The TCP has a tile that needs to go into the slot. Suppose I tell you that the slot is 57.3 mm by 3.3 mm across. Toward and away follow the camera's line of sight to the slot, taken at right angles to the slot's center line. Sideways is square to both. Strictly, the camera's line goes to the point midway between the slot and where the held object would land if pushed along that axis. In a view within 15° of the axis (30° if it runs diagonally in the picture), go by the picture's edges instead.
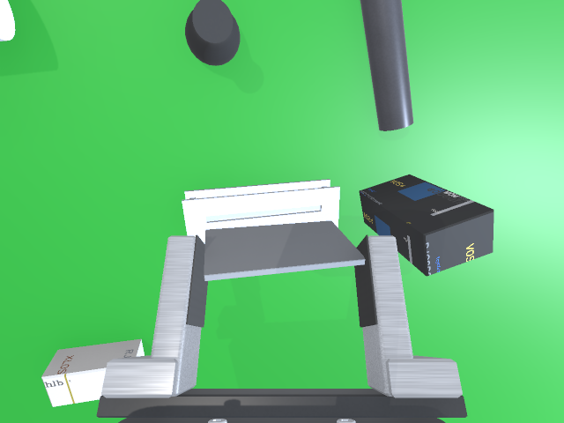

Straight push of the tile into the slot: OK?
No. Twist the tile 2° anticlockwise, as seen from its tail end. Then slide it straight in.
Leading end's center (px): (270, 227)
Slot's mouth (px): (265, 213)
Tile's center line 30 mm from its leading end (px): (285, 261)
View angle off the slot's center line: 23°
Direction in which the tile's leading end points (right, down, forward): [-0.21, -0.37, 0.90]
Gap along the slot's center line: 16.6 mm
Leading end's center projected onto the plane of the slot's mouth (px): (265, 213)
